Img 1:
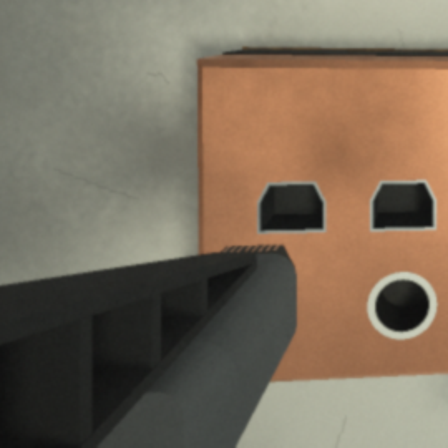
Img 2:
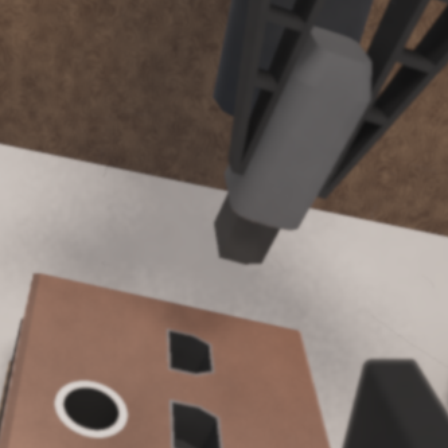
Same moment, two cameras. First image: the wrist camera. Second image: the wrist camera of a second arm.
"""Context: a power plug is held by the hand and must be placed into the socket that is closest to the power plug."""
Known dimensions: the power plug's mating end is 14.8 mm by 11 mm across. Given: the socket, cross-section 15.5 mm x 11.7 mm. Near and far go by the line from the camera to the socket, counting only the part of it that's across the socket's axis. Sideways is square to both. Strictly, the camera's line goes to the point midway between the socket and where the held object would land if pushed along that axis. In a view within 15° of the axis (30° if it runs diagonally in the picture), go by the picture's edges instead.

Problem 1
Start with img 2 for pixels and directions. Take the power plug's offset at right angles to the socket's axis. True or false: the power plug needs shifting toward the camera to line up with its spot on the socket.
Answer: False
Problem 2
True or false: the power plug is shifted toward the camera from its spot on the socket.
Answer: True
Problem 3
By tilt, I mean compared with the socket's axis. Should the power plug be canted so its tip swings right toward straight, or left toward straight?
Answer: Right
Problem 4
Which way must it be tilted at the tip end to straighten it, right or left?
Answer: right
